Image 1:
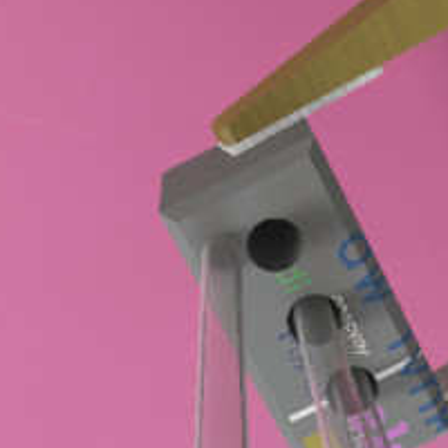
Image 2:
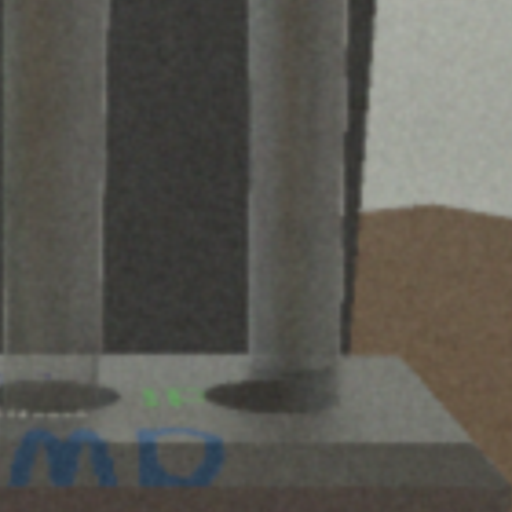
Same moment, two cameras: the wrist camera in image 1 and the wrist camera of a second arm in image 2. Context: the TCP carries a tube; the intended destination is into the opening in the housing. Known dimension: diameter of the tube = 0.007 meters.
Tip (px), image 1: (221, 254)
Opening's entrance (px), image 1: (275, 245)
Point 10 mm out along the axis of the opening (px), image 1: (279, 262)
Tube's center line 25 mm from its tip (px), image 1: (221, 312)
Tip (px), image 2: (294, 363)
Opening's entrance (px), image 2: (271, 396)
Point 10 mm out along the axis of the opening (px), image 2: (279, 259)
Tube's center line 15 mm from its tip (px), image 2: (296, 164)
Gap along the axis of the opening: 0.4 mm
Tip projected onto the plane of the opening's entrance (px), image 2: (293, 368)
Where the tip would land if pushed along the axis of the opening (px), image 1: (221, 254)
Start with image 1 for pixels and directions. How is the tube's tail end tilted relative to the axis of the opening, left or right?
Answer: Left
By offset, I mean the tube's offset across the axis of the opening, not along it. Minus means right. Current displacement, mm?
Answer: 9.7 mm
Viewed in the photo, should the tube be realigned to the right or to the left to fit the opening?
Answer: Right
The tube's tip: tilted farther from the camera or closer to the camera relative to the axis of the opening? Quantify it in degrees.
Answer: 3.3° closer
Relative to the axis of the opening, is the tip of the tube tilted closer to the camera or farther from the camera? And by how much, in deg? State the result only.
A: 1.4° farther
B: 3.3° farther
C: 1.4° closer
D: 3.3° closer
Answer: D
